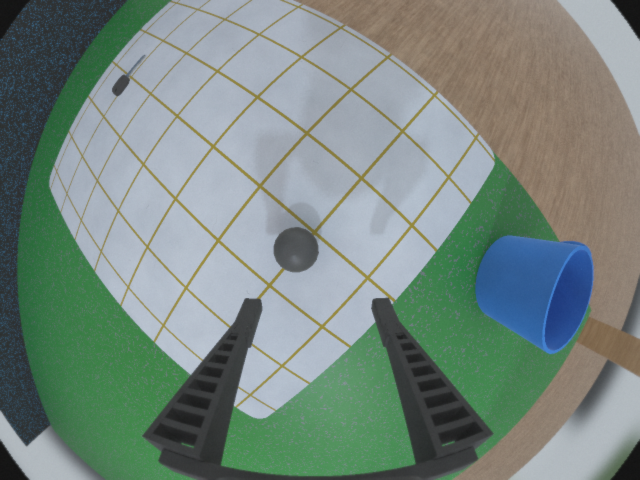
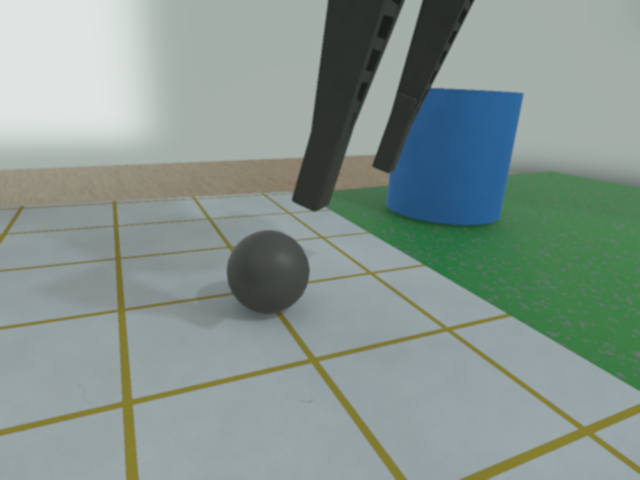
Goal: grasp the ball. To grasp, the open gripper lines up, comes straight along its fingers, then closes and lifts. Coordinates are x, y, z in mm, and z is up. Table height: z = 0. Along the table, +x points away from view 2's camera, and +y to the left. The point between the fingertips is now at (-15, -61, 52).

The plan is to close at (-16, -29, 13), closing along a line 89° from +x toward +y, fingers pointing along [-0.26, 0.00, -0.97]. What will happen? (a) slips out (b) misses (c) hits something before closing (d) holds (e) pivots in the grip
d
